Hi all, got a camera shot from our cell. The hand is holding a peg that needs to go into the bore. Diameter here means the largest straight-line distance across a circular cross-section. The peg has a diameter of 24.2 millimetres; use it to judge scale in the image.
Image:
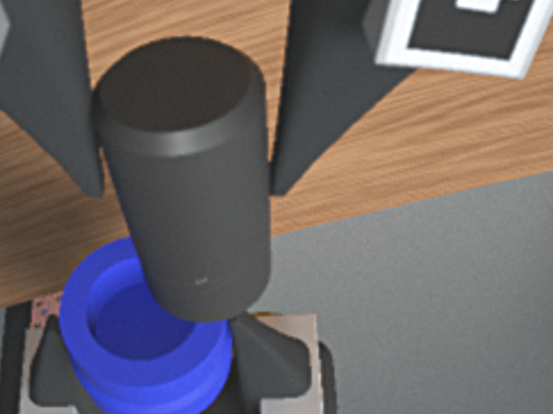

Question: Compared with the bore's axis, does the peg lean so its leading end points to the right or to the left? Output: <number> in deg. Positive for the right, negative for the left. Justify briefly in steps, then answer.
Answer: Leading end at x=208, y=272
30 mm back along its center line: x=190, y=168
If it were straight, that would be at x=206, y=178
The difference has a component of 13.5 px to the left
At about 6.55 px/mm, that's 13.5 / 6.55 = 2.1 mm
Its rear end leans asin(2.1 / 30) = 4° that way, so its leading end points to the right
So: 4
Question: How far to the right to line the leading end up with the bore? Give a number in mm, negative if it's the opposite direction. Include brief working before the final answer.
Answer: Leading end at x=208, y=272, bore at x=141, y=306
Gap along the axis ≈ 14.1 mm
Pushed straight in, it lands at x=209, y=303
Its miss has a component of 67.8 px to the right
Scale that way ≈ 4.71 px/mm
Offset = 67.8 / 4.71 = 14.4 mm
So: -14.4
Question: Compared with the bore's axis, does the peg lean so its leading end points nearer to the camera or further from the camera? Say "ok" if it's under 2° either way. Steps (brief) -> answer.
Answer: Leading end at x=208, y=272
30 mm back along its center line: x=190, y=168
If it were straight, that would be at x=206, y=178
The difference has a component of 12.7 px further from the camera
At about 5.19 px/mm, that's 12.7 / 5.19 = 2.4 mm
Its rear end leans asin(2.4 / 30) = 5° that way, so its leading end points nearer to the camera
So: nearer
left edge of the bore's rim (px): x=85, y=314
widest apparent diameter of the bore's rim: 114 px
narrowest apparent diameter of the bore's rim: 102 px
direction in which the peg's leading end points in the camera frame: [0.13, 0.47, 0.87]
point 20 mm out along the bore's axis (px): x=130, y=260
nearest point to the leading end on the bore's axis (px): x=133, y=275
